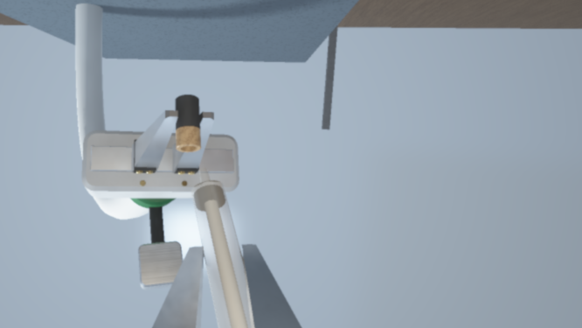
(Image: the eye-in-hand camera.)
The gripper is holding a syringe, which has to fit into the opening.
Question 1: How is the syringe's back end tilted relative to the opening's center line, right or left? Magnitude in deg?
right, 8.3°

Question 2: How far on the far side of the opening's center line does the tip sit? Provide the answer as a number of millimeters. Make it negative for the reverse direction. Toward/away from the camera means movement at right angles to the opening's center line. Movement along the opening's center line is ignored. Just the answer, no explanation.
-0.8

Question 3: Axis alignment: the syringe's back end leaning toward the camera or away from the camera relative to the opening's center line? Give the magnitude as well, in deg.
toward, 19.2°

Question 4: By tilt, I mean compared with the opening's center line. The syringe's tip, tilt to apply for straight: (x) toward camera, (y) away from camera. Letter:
x
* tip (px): (203, 170)
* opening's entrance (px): (188, 148)
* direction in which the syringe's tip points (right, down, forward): [-0.17, -0.78, 0.60]
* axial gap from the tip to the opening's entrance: 12.1 mm
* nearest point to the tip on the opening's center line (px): (189, 171)
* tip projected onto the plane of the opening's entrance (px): (202, 147)
